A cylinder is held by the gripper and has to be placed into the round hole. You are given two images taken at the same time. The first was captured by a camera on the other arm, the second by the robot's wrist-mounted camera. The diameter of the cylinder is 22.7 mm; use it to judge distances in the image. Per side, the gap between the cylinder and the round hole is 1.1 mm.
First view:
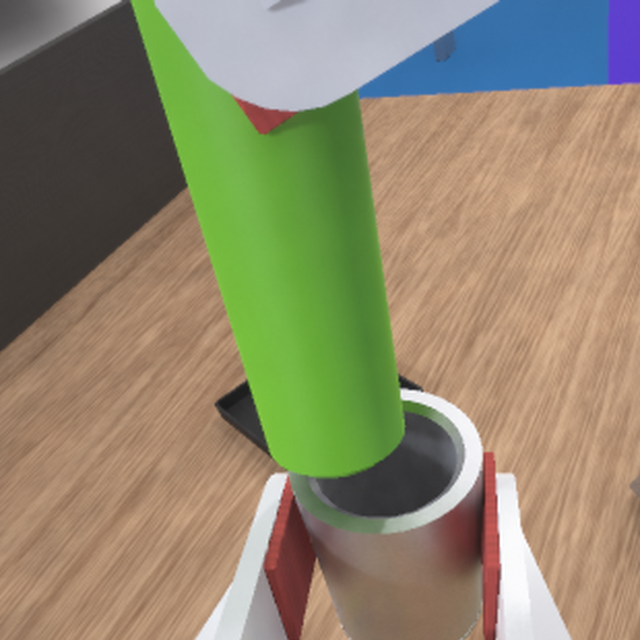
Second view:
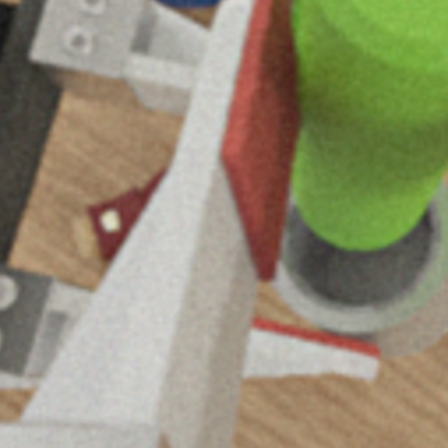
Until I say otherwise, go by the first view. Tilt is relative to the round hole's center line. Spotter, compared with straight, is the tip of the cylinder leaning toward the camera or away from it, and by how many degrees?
Toward the camera, 11°
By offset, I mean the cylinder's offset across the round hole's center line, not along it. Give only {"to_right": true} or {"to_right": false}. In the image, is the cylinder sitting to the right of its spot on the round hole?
{"to_right": false}
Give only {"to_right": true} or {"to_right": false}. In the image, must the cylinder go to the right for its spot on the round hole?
{"to_right": true}
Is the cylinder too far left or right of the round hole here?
left
